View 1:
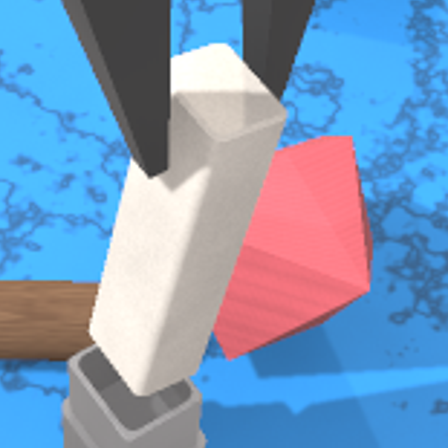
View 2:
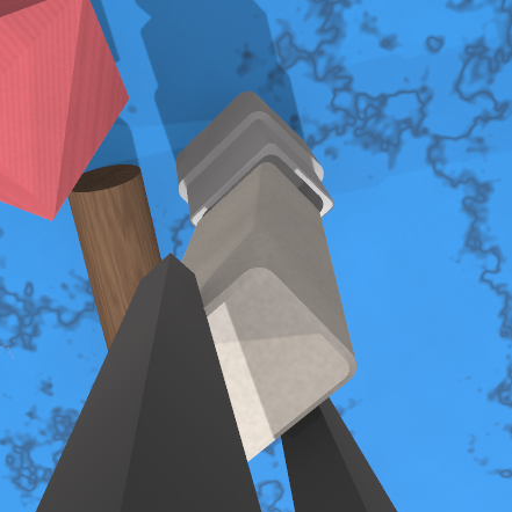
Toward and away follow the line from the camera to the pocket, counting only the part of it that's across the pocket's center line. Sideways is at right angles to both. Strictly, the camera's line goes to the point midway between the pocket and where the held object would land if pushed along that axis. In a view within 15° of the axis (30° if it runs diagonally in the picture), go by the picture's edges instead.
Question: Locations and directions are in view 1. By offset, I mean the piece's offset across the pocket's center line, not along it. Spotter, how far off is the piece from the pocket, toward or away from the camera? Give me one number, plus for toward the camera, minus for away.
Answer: -1.8 mm
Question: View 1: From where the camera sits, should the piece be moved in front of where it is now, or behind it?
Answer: in front
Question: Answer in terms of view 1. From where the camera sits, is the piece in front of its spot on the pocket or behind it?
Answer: behind
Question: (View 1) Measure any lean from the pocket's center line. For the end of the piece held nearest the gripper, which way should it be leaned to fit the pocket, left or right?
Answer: left
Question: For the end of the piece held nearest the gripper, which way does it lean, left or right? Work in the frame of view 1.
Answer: right
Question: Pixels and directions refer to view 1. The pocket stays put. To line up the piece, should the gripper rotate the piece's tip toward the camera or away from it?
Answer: Rotate the tip 7.0° away from the camera.
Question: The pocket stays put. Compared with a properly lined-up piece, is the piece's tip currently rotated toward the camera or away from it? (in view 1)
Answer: The tip is rotated 7.0° toward the camera.
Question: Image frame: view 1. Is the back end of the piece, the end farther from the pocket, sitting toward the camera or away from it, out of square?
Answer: Away from it
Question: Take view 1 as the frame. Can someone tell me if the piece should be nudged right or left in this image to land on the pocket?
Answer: It should be nudged left.
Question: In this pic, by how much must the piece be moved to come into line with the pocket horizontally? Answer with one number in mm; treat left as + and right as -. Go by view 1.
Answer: +1.6 mm
